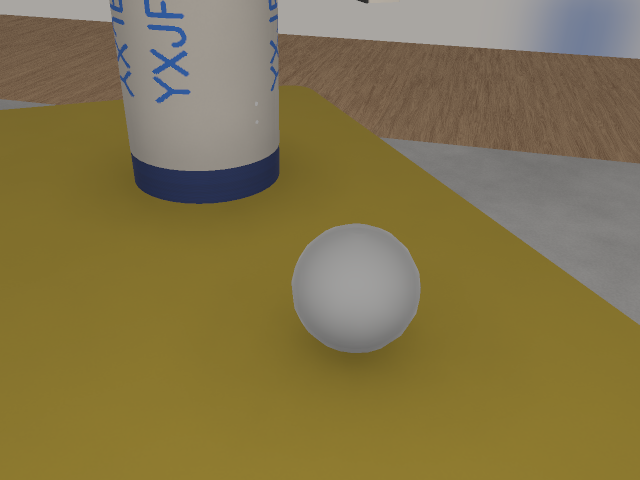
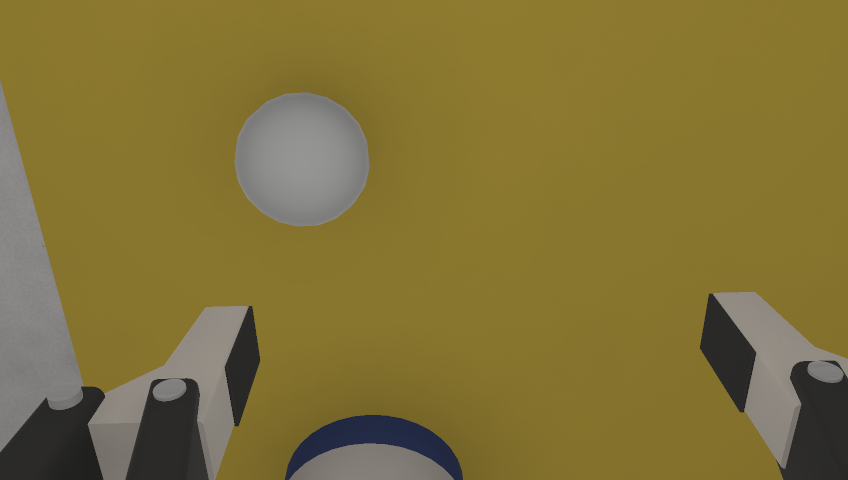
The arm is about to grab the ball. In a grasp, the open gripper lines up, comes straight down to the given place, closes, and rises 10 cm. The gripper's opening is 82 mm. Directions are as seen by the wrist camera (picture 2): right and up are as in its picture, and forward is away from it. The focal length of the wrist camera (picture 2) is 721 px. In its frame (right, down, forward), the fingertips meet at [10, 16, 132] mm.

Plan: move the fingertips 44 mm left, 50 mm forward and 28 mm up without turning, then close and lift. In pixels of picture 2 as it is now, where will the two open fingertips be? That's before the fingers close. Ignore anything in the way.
[127, 195] and [452, 186]

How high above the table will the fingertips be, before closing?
36 mm

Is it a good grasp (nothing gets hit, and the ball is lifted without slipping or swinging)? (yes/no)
no

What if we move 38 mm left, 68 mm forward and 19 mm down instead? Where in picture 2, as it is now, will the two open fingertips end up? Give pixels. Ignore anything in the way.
[177, 370] and [472, 362]

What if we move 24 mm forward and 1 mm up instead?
[282, 313] and [661, 303]

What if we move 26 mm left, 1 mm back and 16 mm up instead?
[112, 246] and [561, 233]
